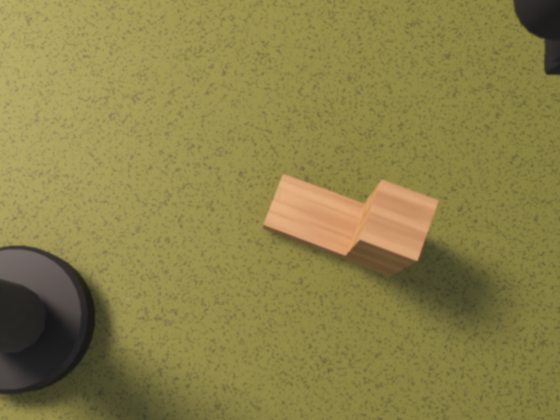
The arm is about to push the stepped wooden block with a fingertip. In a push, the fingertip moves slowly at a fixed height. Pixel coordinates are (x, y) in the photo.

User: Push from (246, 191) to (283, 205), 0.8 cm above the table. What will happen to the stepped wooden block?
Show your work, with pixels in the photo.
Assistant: In the photo, it goes mostly right.
The center of mass is at (366, 228). Projected to the push's height, it's at (361, 233).
The push's line passes through the center of mass.
Pushing right, through the center of mass, slides it with almost no turn.
Answer: It slides along with almost no turn.
